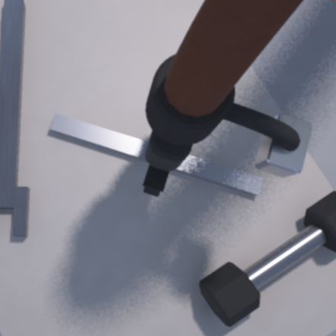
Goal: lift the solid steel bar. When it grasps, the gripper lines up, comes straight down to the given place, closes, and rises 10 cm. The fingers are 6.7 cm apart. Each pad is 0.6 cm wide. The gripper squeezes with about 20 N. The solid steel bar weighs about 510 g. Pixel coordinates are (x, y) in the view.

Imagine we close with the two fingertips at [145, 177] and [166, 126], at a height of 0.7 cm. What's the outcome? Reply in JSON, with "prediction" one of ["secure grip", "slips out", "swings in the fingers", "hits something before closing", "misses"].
{"prediction": "secure grip"}
